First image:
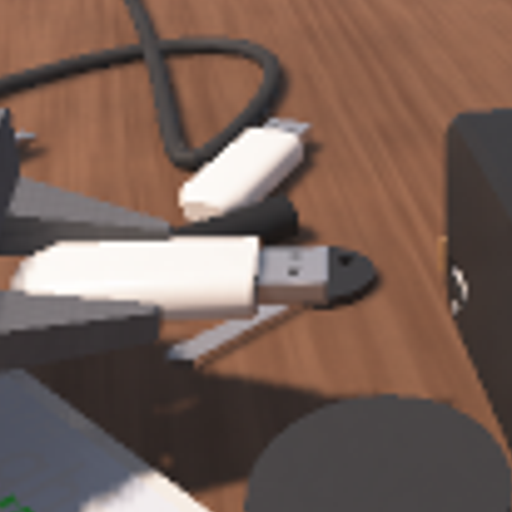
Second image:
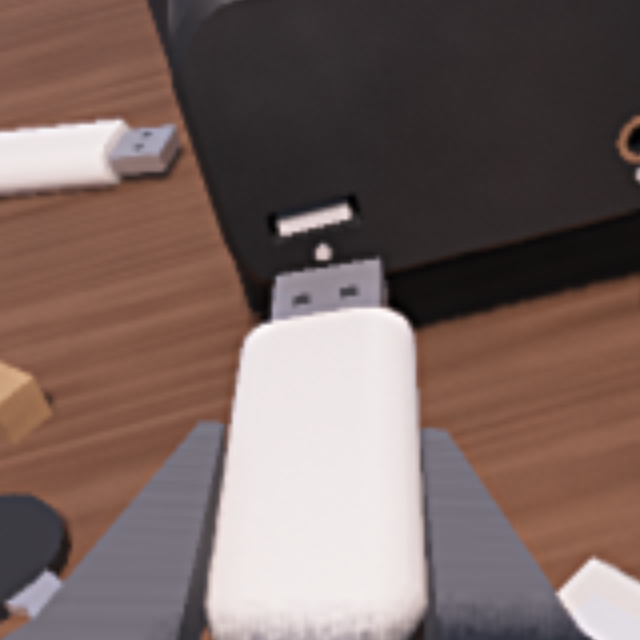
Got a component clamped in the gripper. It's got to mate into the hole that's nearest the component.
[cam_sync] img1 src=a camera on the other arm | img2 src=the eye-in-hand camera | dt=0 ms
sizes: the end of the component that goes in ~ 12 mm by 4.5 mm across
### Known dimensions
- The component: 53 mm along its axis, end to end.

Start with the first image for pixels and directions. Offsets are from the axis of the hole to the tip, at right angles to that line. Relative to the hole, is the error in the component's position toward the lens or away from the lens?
Toward the lens
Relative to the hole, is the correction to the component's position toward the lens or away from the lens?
Away from the lens
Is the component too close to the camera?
Yes.
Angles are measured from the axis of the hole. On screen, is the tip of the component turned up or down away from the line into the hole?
down
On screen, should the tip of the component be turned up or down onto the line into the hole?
up
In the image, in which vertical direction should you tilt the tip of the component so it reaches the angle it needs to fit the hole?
Up
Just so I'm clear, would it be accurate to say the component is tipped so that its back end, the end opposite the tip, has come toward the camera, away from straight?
No
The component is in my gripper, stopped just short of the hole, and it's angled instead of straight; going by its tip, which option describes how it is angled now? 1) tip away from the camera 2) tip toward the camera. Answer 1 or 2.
2
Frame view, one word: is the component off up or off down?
up
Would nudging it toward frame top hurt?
Yes
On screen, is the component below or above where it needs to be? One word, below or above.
above
